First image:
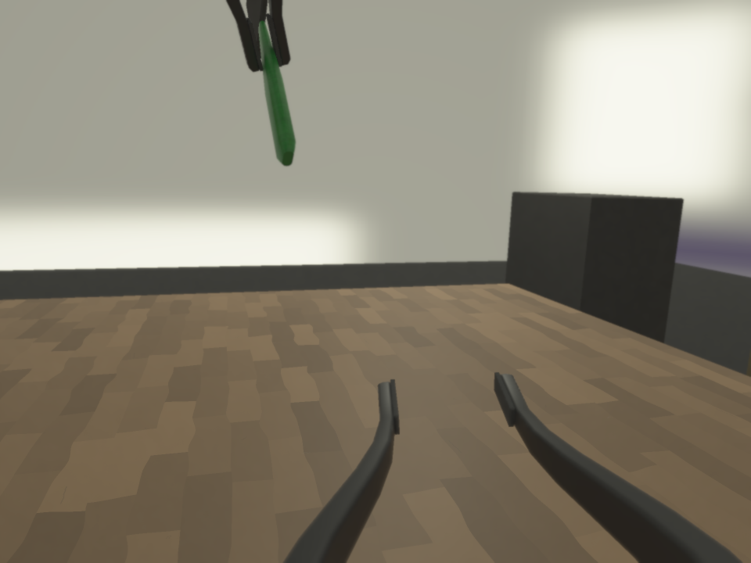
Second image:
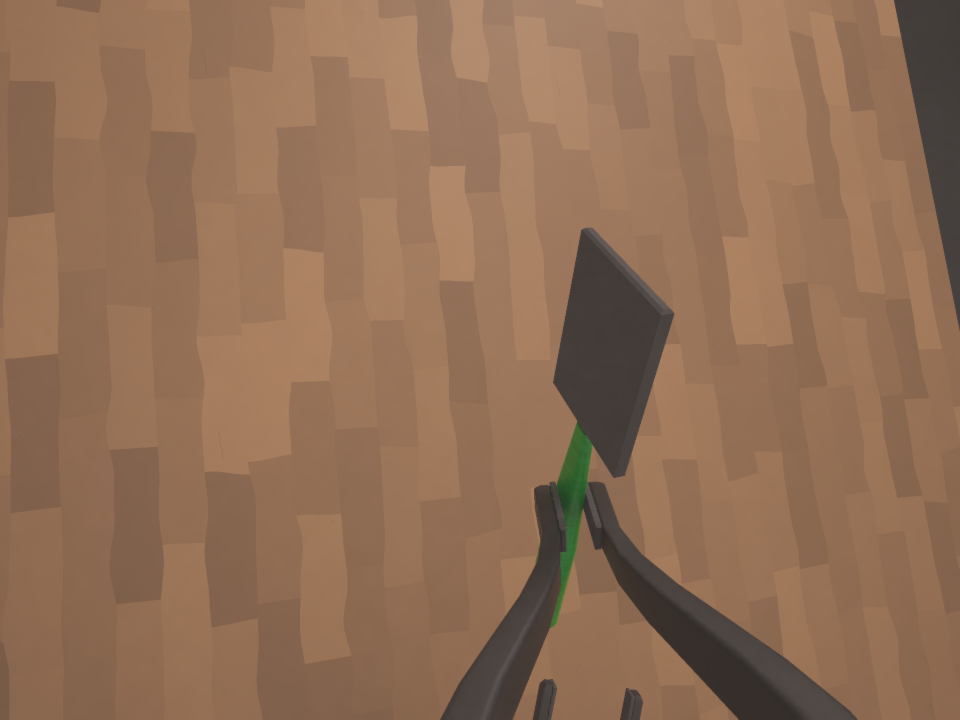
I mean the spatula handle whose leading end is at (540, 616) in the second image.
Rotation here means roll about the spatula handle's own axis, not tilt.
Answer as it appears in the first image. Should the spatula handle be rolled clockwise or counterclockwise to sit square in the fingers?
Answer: Counterclockwise

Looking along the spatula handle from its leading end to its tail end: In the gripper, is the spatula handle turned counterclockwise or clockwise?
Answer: Clockwise

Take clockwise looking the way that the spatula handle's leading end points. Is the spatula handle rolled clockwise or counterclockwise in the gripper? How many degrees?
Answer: 16.0° counterclockwise
